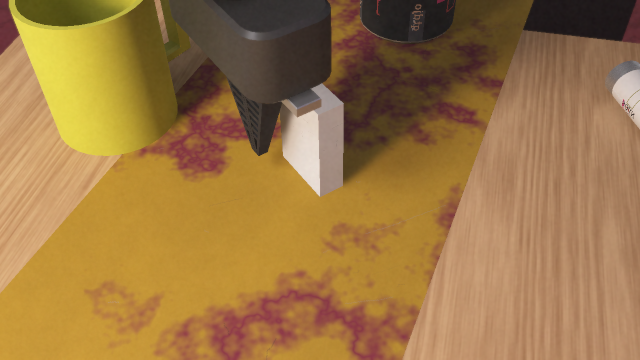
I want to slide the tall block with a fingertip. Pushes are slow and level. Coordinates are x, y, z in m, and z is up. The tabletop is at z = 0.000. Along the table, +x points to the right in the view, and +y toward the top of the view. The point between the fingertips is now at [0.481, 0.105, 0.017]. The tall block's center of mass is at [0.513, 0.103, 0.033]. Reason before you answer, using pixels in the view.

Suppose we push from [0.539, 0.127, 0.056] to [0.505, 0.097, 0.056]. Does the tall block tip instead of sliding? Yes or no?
Center of mass: [310, 131]
Path: [354, 76] to [296, 109]
The push is 0.056 m up, and the edge of the base is 0.009 m past the center of mass.
Tipping takes table friction over about 0.2, and most tables have more.
Answer: Yes
